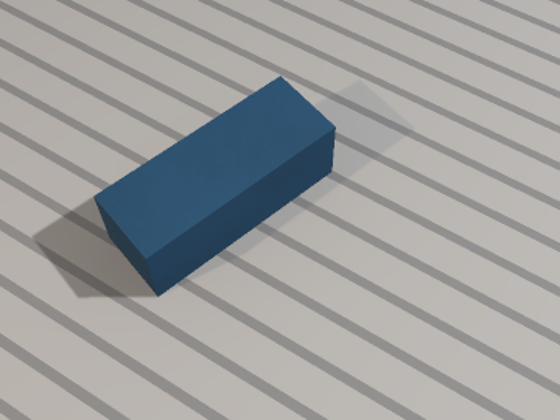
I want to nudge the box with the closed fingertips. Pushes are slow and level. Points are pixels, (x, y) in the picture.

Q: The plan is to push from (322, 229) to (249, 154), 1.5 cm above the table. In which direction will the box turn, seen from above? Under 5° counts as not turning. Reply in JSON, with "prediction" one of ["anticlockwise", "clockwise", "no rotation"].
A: {"prediction": "anticlockwise"}
